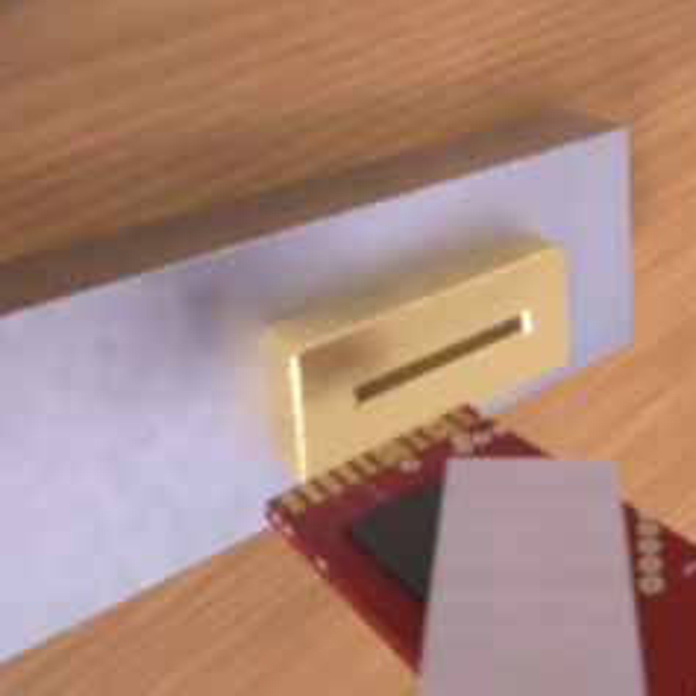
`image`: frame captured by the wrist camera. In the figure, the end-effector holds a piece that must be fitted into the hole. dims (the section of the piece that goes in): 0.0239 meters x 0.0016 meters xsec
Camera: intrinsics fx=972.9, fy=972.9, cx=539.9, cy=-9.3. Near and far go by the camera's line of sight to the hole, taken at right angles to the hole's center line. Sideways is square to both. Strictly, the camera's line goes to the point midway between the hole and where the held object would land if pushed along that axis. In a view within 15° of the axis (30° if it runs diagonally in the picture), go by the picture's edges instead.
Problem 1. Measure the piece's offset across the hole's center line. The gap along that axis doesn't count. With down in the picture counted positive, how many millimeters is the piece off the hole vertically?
12.6 mm
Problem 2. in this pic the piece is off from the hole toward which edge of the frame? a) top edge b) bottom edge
b
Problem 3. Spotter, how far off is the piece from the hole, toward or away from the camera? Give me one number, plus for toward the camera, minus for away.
+8.8 mm
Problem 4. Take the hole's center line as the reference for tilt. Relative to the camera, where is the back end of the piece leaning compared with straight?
Toward the camera
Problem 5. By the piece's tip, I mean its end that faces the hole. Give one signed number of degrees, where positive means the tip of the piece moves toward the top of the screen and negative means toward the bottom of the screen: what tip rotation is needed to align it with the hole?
2
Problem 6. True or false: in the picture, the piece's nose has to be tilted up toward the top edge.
True
